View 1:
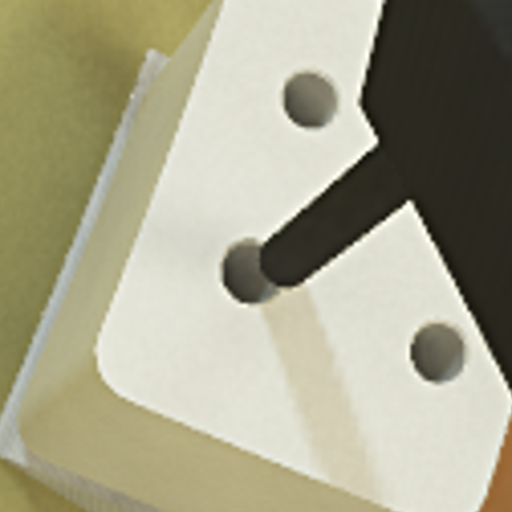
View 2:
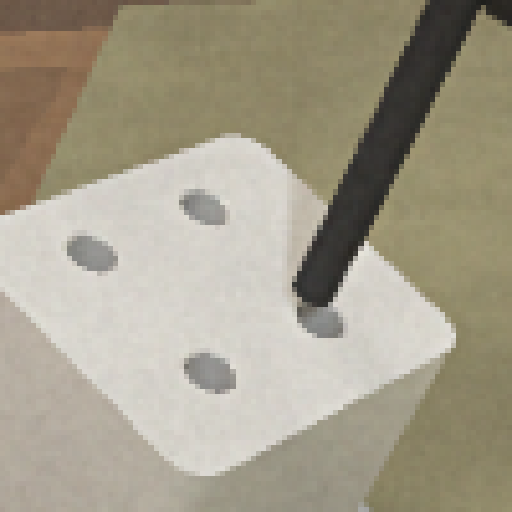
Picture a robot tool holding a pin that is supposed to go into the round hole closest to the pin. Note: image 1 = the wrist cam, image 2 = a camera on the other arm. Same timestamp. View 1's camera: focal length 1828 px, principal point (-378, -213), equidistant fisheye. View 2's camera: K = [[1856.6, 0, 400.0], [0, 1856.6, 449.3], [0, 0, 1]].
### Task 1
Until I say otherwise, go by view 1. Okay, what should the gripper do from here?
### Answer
Move the pin 2 mm left. Then slide it straight in.
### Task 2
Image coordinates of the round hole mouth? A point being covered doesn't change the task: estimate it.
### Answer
(252, 272)
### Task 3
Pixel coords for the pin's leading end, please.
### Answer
(283, 262)
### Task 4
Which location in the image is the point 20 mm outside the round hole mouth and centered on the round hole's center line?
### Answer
(335, 203)
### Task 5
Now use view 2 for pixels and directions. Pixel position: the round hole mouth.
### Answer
(321, 318)
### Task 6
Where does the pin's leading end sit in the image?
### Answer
(311, 295)
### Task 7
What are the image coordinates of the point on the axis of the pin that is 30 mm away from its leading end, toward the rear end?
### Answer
(418, 76)
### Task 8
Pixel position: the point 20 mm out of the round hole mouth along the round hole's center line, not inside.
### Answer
(390, 180)
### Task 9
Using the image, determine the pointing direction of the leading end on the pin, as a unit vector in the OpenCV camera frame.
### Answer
[-0.38, 0.64, 0.67]
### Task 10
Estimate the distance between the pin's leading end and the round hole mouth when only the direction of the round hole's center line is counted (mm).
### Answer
2 mm
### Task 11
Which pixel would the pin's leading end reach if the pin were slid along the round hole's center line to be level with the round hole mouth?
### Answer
(303, 310)
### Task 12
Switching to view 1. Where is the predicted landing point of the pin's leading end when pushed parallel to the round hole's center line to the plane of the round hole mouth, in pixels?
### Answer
(274, 269)
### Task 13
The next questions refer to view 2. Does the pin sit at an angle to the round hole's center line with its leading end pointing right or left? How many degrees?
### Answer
0 degrees
